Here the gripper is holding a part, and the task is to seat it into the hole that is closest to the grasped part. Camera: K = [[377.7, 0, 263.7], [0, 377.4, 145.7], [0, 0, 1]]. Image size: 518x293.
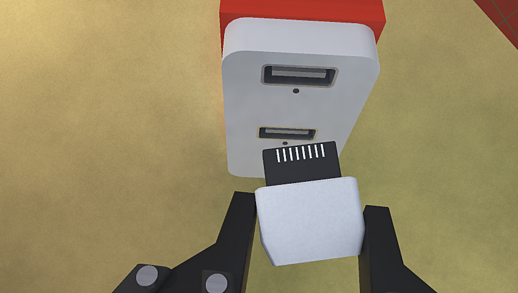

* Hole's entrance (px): (298, 76)
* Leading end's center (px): (297, 147)
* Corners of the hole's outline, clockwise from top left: (264, 65), (336, 69), (330, 86), (263, 83)
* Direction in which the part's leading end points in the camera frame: [-0.12, -0.97, 0.23]
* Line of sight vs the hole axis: 50°
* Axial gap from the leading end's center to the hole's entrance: 22 mm
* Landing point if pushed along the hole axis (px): (295, 85)

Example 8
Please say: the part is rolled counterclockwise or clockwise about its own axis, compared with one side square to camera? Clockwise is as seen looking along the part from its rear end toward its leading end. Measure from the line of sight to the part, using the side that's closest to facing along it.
Clockwise

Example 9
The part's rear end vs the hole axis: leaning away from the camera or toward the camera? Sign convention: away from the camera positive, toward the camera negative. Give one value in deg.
17

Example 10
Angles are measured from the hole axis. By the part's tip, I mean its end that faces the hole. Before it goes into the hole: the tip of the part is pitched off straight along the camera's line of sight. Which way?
Toward the lens

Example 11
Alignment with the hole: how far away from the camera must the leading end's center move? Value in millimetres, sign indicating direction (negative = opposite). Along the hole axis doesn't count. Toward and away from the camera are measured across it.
-4

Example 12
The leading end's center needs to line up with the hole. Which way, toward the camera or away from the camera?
Toward

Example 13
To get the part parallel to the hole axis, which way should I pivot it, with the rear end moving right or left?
Left

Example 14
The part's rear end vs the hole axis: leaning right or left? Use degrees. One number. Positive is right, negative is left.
7

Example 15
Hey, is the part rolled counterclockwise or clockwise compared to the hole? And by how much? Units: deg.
Counterclockwise, 3°

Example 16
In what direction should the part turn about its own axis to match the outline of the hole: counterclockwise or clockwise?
Clockwise
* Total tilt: 18°
